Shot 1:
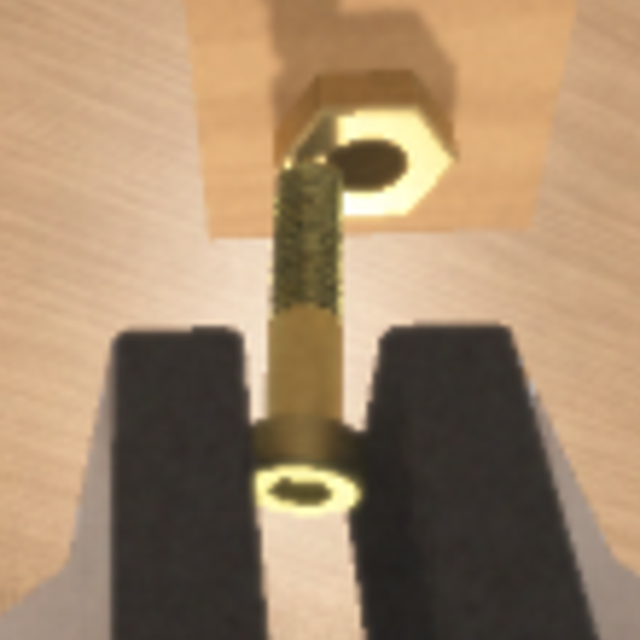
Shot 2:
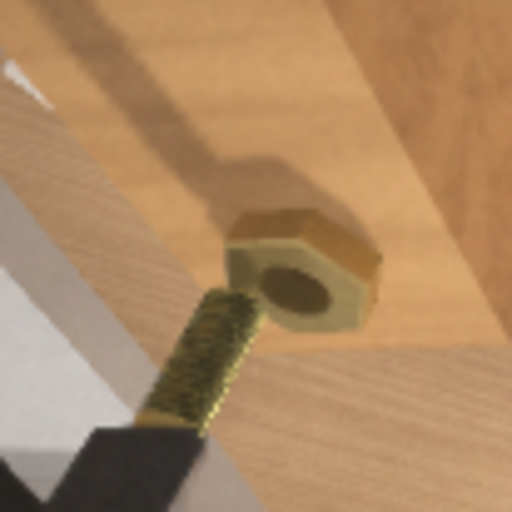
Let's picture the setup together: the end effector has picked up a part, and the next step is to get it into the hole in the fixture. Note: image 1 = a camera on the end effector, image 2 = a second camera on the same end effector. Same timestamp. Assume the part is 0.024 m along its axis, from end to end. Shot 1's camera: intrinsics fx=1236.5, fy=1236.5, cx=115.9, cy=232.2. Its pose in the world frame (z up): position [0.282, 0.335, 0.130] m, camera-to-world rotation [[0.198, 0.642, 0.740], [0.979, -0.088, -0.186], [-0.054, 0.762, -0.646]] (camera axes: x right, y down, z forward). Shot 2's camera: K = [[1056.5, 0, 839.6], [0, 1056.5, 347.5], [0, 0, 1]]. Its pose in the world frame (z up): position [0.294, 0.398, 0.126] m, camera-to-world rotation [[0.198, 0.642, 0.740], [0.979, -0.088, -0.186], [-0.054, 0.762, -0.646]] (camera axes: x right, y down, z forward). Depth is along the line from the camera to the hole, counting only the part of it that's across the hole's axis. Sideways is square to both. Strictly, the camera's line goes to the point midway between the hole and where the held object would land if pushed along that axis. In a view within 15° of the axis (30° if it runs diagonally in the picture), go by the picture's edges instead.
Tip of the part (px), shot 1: x=309, y=180
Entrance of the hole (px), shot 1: x=366, y=166
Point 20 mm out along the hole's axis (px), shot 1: x=391, y=401
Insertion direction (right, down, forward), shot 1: [0.05, -0.76, 0.65]
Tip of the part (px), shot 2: x=237, y=303
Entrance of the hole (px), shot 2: x=294, y=291
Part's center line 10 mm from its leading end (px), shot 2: x=182, y=404
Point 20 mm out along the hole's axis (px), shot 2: x=187, y=492
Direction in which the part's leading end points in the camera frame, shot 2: [0.11, -0.82, 0.57]
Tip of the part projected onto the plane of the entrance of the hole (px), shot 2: x=245, y=288
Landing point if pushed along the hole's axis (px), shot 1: x=308, y=163
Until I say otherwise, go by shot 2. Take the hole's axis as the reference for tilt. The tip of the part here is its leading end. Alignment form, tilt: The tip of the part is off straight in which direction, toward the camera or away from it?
The tip is off straight by 6° toward the camera.
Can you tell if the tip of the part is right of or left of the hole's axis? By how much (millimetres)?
Left, 3.3 mm
